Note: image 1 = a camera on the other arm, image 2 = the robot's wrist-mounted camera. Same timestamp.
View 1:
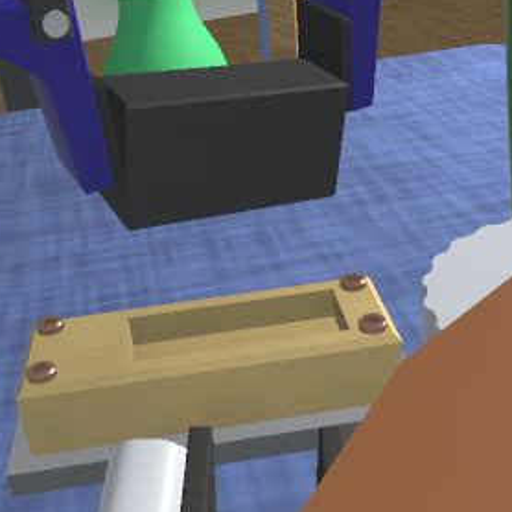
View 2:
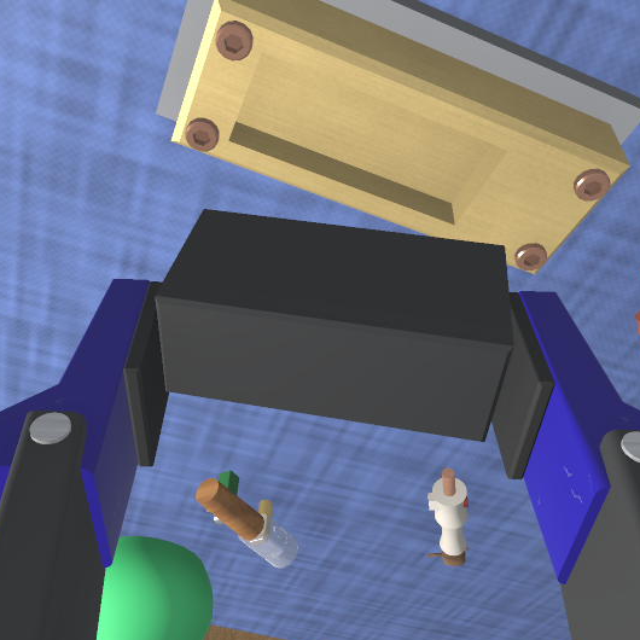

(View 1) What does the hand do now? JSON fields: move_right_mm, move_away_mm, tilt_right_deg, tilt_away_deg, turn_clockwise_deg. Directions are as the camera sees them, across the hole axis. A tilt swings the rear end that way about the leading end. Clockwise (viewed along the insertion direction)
{"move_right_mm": 0.0, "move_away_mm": -8.2, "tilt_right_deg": -9, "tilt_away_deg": 4, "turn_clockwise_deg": 20}
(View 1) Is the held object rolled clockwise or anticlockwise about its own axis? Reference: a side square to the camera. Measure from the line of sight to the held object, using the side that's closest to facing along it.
anticlockwise
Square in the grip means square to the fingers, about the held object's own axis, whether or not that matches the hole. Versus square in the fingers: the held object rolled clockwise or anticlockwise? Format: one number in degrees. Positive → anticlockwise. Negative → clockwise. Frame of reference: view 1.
-1
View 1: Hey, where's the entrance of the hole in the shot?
x=235, y=323
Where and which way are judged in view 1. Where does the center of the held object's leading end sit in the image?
x=219, y=196
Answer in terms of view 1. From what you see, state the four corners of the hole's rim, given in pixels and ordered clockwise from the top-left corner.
x=127, y=318, x=332, y=288, x=350, y=329, x=126, y=362
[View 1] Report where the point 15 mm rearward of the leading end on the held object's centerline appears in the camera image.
x=221, y=134
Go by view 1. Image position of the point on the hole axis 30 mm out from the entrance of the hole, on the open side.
x=220, y=207
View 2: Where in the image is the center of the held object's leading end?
x=345, y=271
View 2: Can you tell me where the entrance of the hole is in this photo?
x=366, y=145
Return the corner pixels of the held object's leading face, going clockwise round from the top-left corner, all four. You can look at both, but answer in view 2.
x=209, y=210, x=499, y=246, x=477, y=330, x=212, y=293
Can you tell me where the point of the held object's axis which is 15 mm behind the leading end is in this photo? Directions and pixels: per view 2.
x=334, y=323
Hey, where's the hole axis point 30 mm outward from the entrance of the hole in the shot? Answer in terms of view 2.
x=367, y=240
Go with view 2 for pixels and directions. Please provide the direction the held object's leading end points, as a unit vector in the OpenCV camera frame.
[0.19, -0.61, 0.77]
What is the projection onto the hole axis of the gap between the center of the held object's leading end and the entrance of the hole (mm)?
29 mm
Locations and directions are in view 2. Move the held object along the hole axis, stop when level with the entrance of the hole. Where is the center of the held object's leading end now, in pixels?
x=347, y=177
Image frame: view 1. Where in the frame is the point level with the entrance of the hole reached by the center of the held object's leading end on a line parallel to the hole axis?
x=233, y=306
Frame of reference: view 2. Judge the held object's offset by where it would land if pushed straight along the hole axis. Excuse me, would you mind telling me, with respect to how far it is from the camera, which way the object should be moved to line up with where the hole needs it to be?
Nearer the camera
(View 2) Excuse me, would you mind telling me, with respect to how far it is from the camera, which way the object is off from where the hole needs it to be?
Too far from the camera
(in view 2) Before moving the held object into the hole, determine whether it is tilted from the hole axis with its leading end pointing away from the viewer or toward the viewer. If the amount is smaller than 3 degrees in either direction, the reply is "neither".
away
